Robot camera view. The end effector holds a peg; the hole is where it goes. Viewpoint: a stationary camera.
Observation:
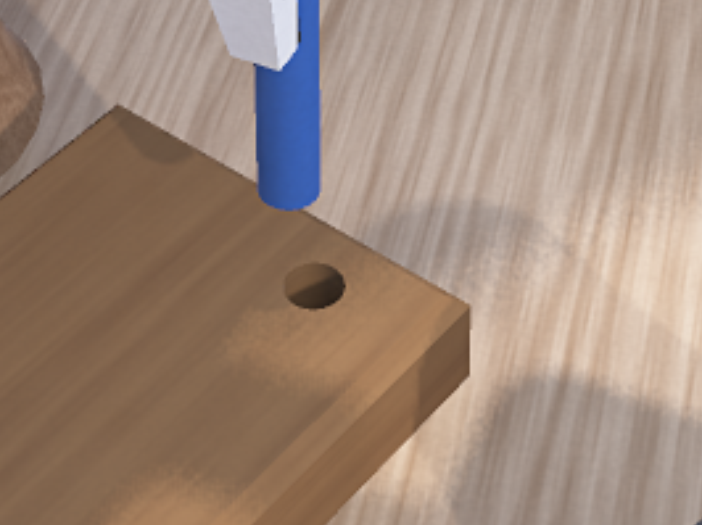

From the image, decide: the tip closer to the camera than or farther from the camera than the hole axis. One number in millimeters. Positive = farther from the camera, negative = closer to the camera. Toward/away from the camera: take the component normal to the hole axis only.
-1

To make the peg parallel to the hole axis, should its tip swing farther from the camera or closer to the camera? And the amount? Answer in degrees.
4° farther

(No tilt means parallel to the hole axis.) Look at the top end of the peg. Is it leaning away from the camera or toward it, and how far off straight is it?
Away from the camera, 4 degrees

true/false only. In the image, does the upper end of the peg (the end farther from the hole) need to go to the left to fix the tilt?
true

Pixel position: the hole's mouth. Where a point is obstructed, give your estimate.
x=314, y=285

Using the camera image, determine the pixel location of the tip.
x=288, y=192

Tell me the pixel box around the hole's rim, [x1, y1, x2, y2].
[282, 262, 345, 309]

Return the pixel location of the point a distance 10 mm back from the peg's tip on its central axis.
x=287, y=111

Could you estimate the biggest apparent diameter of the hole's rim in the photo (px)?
62

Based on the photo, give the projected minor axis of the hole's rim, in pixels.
46

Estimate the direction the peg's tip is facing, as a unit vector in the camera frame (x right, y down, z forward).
[0.05, 0.82, 0.57]

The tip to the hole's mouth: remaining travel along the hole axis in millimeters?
14 mm

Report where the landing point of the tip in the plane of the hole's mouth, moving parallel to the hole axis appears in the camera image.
x=295, y=292
